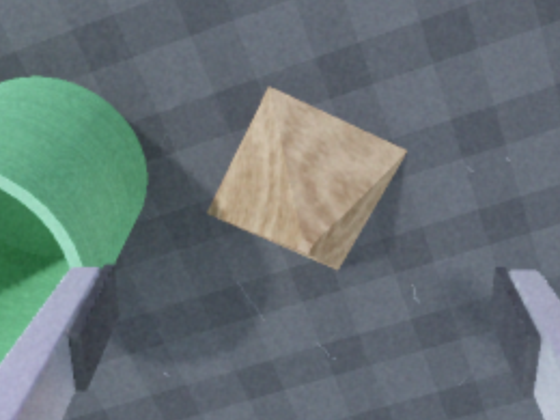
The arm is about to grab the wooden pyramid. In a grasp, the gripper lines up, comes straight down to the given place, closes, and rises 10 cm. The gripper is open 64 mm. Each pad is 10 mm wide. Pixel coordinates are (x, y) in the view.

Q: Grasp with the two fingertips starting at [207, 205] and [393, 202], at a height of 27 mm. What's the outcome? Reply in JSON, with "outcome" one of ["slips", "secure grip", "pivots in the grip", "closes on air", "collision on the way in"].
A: {"outcome": "slips"}
